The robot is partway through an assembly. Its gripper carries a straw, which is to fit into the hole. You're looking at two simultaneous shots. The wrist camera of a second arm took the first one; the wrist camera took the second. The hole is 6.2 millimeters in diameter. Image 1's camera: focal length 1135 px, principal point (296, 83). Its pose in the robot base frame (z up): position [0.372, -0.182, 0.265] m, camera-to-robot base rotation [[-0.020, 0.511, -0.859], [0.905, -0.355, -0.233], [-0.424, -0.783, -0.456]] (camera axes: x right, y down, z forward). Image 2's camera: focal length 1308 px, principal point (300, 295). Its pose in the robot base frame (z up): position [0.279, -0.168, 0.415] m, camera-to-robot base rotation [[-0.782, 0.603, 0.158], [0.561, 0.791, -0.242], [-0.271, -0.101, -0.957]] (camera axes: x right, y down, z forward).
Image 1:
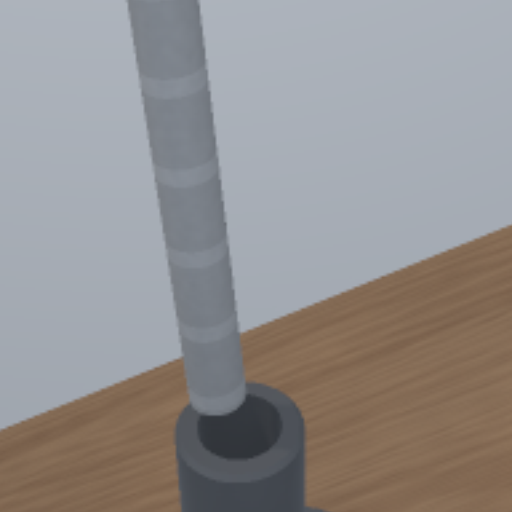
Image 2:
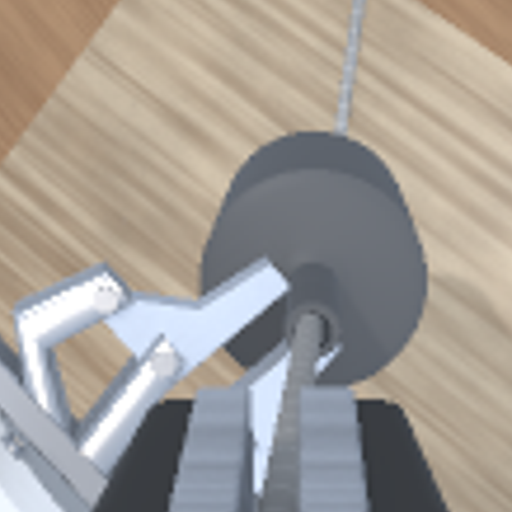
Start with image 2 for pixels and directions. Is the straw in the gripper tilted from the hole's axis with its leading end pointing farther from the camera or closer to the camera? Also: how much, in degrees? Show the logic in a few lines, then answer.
If it were straight, the straw would be seen about 15° from end-on
It's seen about 12° from end-on
Its rear end leans 15 - 12 = 3° closer to the camera, so its leading end points farther from the camera
Answer: Farther, 3°
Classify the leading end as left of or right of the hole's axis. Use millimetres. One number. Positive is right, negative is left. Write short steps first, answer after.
Leading end at (309, 326), hole at (312, 331)
Gap along the axis ≈ 2.6 mm
Pushed straight in, it lands at (309, 322)
Its miss has a component of 3.4 px left
Scale that way ≈ 6.15 px/mm
Offset = 3.4 / 6.15 = 0.6 mm
Answer: -0.6
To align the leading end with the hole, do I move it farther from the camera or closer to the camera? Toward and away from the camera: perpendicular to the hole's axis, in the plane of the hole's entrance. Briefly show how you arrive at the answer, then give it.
Image 2: leading end at (309, 326), hole at (312, 331)
Image 1: leading end at (217, 393), hole at (239, 425)
Let g be the gap along the axis, d the offset away from image 2's camera, and s the offset to the right in image 2
s ≈ -0.5 mm
In image 2 it looks -0.8 mm out along the axis: 0.26 g + 0.96 d = -0.8
In image 1 it looks 2.3 mm out along the axis: 0.68 g - 0.52 d + 0.52 s = 2.3
Solving: g = 2.6 mm, d = -1.5 mm
Answer: Farther
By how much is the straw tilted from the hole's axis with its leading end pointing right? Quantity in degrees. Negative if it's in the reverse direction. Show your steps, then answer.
Leading end at (309, 326)
50 mm back along its center line: (295, 412)
If it were straight, that would be at (307, 432)
The difference has a component of 12.5 px left
At about 8.11 px/mm, that's 12.5 / 8.11 = 1.5 mm
Its rear end leans asin(1.5 / 50) = 2° that way, so its leading end points right
Answer: +2
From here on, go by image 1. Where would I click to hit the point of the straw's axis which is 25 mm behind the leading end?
(175, 92)
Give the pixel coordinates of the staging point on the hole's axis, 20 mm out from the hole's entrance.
(229, 201)
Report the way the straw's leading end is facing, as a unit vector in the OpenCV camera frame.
[0.07, 0.86, 0.50]
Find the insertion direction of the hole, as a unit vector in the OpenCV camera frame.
[0.01, 0.86, 0.51]
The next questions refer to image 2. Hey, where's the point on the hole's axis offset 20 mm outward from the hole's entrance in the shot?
(312, 367)
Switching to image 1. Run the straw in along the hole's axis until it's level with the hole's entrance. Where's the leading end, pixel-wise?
(219, 420)
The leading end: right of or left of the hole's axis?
Left
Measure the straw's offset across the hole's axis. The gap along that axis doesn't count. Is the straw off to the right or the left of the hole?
It's off to the left.
